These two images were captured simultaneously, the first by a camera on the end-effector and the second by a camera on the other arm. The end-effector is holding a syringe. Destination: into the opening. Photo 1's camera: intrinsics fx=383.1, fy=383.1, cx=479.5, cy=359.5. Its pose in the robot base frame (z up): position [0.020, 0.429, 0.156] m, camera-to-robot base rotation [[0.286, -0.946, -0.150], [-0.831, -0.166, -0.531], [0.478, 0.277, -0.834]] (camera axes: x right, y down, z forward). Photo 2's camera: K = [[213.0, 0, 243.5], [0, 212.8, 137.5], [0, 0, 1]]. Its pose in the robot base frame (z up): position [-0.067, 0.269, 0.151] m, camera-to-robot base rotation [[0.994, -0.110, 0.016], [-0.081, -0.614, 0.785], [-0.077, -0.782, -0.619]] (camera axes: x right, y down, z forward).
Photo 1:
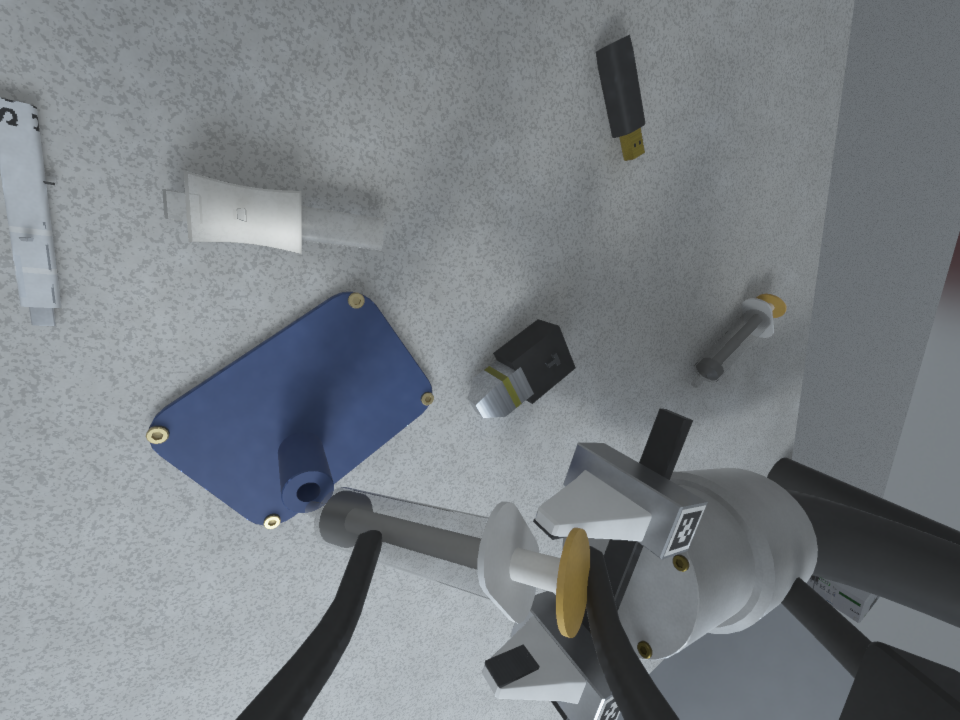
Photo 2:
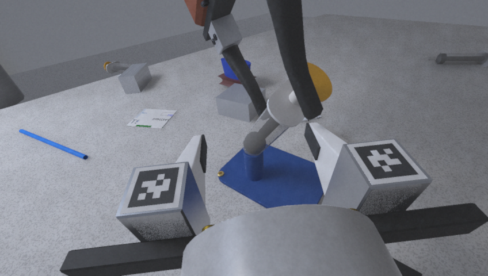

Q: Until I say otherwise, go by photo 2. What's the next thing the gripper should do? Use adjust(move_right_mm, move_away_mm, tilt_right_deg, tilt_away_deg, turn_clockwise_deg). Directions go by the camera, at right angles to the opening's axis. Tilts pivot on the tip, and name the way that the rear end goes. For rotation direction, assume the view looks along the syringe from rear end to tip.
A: adjust(5.2, 2.0, -21, 28, 0)
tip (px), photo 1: (311, 508)
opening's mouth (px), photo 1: (308, 492)
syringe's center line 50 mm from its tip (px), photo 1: (429, 540)
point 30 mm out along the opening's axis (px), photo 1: (320, 554)
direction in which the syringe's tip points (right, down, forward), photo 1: [-0.87, 0.02, 0.50]
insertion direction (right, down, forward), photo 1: [-0.48, -0.28, 0.83]
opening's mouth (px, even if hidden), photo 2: (253, 150)
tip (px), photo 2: (247, 151)
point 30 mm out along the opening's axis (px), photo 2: (251, 120)
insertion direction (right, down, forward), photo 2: [0.08, 0.78, 0.62]
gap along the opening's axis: 1.5 mm
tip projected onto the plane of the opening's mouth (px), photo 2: (247, 152)
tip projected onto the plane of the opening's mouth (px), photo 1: (310, 505)
